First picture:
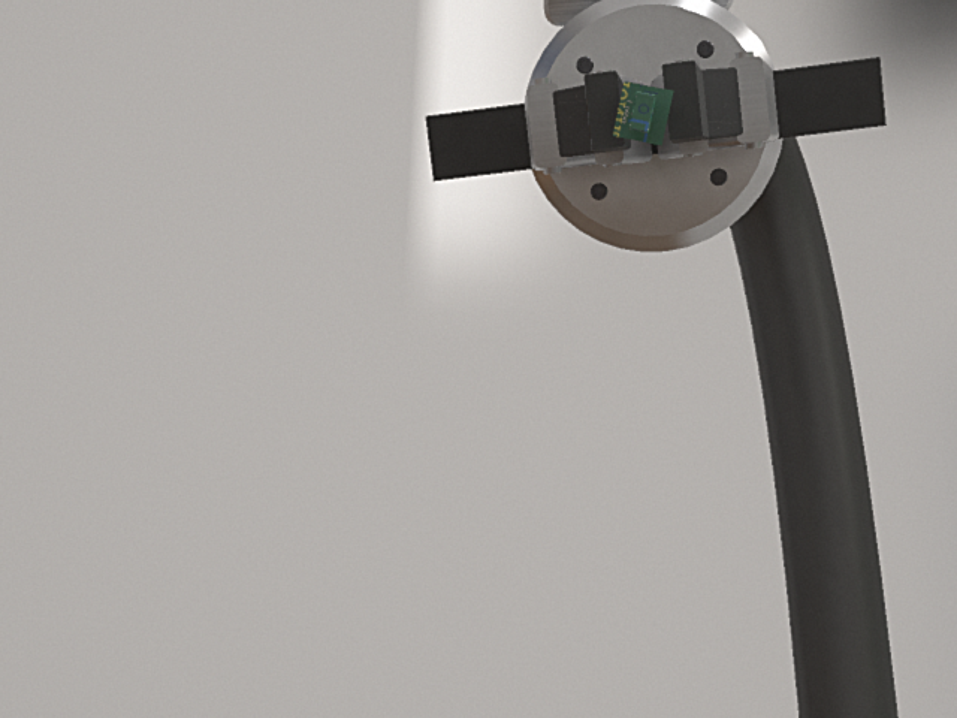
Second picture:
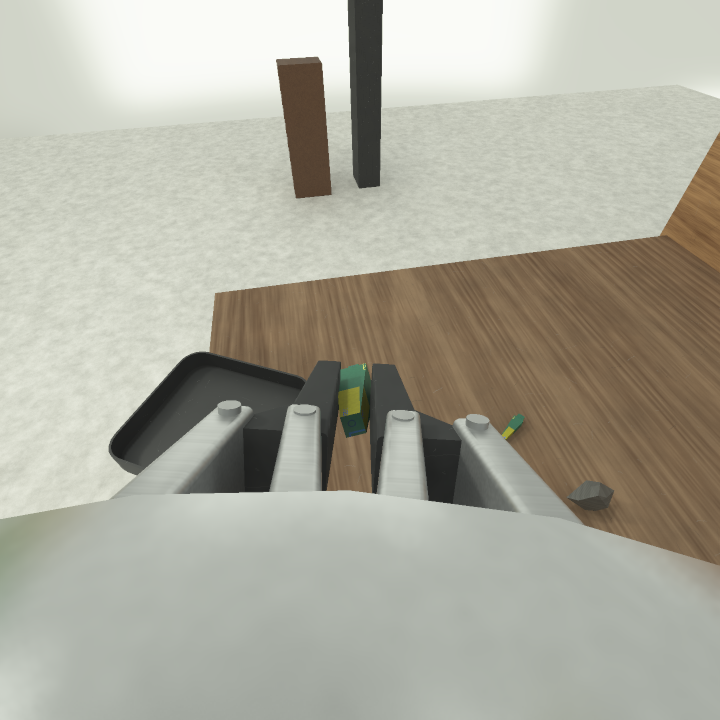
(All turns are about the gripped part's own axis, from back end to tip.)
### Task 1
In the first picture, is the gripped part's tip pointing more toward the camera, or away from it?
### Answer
toward
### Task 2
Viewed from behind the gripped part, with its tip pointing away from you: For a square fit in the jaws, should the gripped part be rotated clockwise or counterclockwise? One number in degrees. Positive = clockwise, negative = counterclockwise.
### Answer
18.4
